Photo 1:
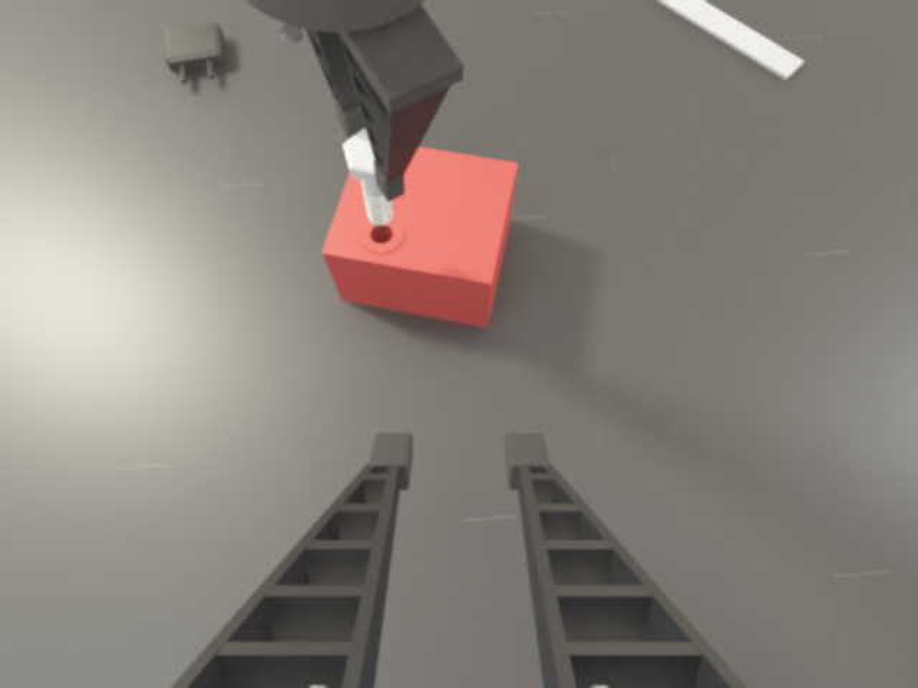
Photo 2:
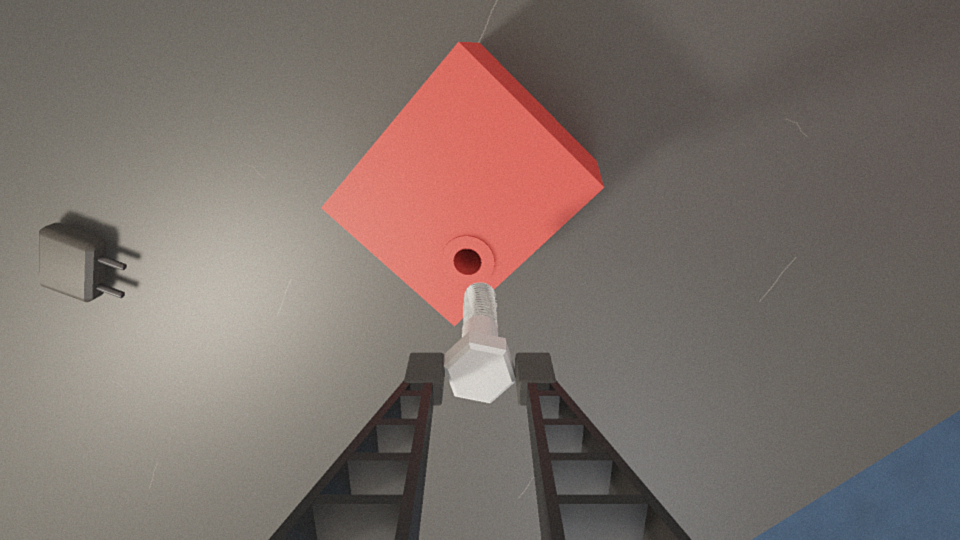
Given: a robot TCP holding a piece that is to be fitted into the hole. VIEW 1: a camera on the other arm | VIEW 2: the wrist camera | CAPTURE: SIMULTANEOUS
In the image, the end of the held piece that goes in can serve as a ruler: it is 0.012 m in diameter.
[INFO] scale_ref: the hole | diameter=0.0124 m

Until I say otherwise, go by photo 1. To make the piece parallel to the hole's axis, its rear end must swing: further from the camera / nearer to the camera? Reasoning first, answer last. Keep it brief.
Tip at (380,214)
50 mm back along its center line: (370,153)
If it were straight, that would be at (363,139)
The difference has a component of 13.8 px nearer to the camera
At about 2.0 px/mm, that's 13.8 / 2.0 = 6.9 mm
Its rear end leans asin(6.9 / 50) = 8° that way, so its tip points further from the camera
Final answer: Further

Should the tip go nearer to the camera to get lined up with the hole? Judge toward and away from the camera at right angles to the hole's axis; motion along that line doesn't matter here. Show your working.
Photo 1: tip at (380,214), hole at (381,233)
Photo 2: tip at (480,295), hole at (467,261)
Let g be the gap along the axis, d the offset away from photo 1's camera, and s the offset to the right in photo 1
s ≈ 1.5 mm
In photo 1 it looks 9.0 mm out along the axis: 0.56 g + 0.83 d = 9.0
In photo 2 it looks 9.5 mm across the axis (right is positive): -1.0 d - 0.1 s = 9.5
Solving: g = 30.4 mm, d = -9.6 mm
Final answer: No

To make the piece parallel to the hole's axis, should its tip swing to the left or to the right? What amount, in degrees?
Right, 2 deg

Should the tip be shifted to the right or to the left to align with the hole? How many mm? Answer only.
Left, 1.5 mm

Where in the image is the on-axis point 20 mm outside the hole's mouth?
(376,211)

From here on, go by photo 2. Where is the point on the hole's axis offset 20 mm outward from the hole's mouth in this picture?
(459,280)

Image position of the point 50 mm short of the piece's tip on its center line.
(480,370)

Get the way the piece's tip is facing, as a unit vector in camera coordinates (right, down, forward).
[0.00, -0.39, 0.92]

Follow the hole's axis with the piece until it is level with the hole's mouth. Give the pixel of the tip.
(490,266)

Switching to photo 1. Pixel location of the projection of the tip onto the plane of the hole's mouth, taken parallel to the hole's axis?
(387,248)
